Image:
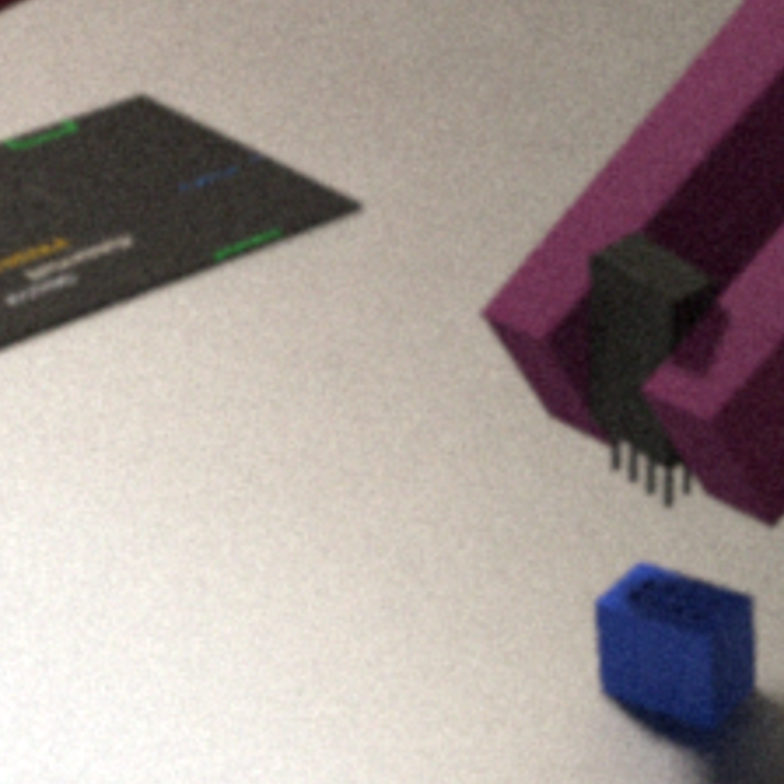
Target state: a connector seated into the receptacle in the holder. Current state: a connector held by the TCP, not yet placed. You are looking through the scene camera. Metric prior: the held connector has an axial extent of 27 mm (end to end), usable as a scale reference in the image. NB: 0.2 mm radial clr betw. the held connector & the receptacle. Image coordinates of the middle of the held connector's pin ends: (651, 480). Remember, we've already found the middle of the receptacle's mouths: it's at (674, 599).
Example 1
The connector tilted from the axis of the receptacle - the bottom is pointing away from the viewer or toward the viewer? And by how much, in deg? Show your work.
Bottom at (651, 480)
20 mm back along its center line: (652, 322)
If it were straight, that would be at (641, 305)
The difference has a component of 15.0 px toward the viewer
At about 4.88 px/mm, that's 15.0 / 4.88 = 3.1 mm
Its tail end leans asin(3.1 / 20) = 9° that way, so its bottom points away from the viewer
=> Away, 9°
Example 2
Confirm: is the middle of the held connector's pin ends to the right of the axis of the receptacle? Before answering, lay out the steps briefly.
Bottom at (651, 480), receptacle at (674, 599)
Gap along the axis ≈ 11.8 mm
Pushed straight in, it lands at (656, 577)
Its miss has a component of 16.9 px to the left
Scale that way ≈ 9.76 px/mm
Offset = 16.9 / 9.76 = 1.7 mm
=> No
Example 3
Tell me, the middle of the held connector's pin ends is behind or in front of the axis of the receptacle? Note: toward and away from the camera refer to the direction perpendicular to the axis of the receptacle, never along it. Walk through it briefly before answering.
Bottom at (651, 480), receptacle at (674, 599)
Gap along the axis ≈ 11.8 mm
Pushed straight in, it lands at (656, 577)
Its miss has a component of 22.6 px away from the viewer
Scale that way ≈ 5.41 px/mm
Offset = 22.6 / 5.41 = 4.2 mm
=> Behind
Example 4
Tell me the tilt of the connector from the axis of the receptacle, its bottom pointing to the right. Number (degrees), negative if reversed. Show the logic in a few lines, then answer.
Bottom at (651, 480)
20 mm back along its center line: (652, 322)
If it were straight, that would be at (641, 305)
The difference has a component of 9.6 px to the right
At about 10.38 px/mm, that's 9.6 / 10.38 = 0.9 mm
Its tail end leans asin(0.9 / 20) = 3° that way, so its bottom points to the left
=> -3
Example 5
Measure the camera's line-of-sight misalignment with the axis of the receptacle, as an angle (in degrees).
56°
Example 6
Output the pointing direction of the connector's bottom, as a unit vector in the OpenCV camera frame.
[-0.07, 0.75, 0.66]
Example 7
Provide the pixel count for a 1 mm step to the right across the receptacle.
9.8
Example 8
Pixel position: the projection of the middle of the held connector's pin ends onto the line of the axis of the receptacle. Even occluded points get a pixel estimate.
(669, 501)
